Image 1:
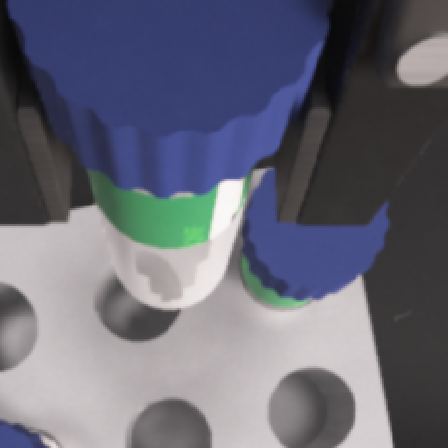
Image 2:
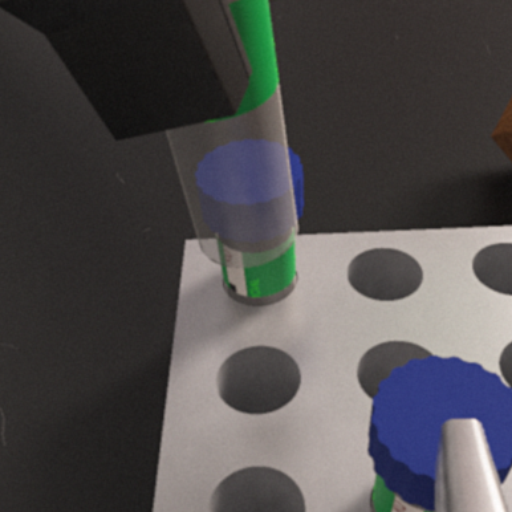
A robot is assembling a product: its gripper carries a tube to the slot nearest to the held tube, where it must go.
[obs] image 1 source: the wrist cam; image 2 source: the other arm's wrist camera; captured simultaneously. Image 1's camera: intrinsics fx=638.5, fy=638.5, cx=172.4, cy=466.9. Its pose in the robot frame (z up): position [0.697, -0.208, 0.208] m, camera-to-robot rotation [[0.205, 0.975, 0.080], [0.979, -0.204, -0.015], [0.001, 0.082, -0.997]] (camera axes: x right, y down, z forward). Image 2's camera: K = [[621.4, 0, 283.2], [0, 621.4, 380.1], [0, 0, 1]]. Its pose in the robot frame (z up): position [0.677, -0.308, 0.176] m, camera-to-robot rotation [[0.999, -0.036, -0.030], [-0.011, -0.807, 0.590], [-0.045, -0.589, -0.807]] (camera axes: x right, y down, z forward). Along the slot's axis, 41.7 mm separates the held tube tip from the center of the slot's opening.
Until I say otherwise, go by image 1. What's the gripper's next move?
Swing the tube's rear end 5 deg toward the bottom of the picture, pivoting on its lower end. Move the tube 8.2 mm to the left and 0.6 mm toward the bottom of the picture. Then push it straight in.
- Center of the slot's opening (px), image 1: (138, 296)
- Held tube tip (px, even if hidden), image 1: (169, 252)
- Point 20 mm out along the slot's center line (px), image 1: (133, 279)
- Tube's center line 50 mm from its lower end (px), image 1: (170, 98)
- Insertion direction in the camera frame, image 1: [0.00, -0.08, 1.00]
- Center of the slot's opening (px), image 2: (258, 378)
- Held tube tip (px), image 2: (248, 236)
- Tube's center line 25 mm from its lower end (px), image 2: (226, 132)
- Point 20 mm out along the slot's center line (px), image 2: (251, 329)
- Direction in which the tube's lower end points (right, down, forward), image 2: [0.12, 0.60, 0.79]
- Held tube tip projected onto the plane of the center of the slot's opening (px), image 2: (262, 354)
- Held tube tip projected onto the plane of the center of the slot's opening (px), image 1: (170, 293)

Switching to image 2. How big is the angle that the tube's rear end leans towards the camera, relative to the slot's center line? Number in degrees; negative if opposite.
-2

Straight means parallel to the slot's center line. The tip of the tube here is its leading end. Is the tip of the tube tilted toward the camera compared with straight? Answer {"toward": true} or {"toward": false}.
{"toward": true}
